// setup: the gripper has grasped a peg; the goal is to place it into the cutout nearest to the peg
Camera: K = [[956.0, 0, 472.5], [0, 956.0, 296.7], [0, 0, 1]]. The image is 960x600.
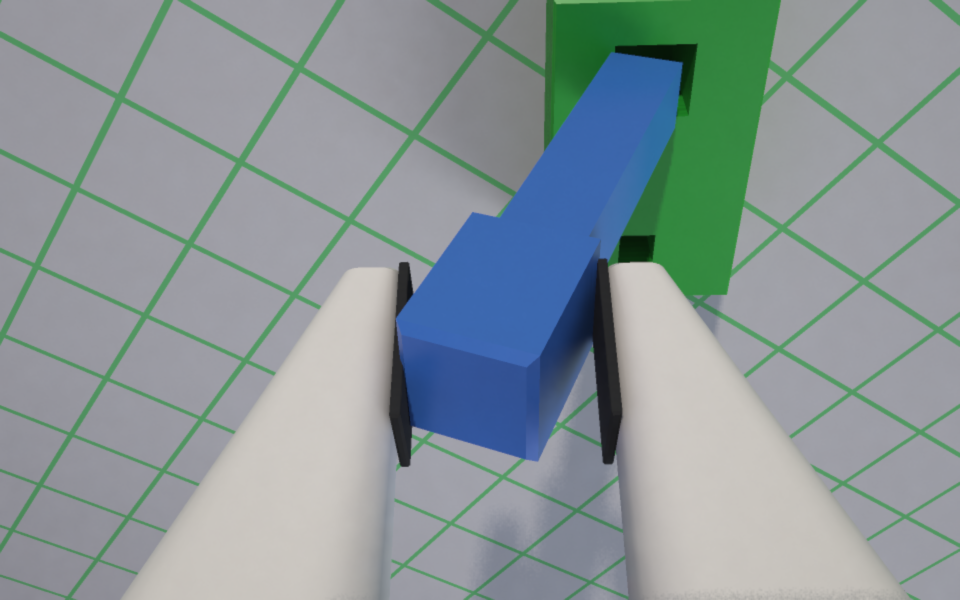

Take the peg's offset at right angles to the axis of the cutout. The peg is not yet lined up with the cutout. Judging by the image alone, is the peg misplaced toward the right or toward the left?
Toward the left
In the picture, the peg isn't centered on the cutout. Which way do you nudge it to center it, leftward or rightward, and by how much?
Rightward, 1.6 mm
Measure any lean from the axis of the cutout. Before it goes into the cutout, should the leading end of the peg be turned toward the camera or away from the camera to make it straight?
toward
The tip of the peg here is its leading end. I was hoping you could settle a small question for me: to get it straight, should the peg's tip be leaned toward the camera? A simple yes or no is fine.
Yes
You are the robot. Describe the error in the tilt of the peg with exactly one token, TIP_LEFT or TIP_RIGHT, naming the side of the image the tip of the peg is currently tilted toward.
TIP_RIGHT
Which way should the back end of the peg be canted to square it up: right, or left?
It should be canted right.
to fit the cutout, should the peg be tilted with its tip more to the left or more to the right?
left
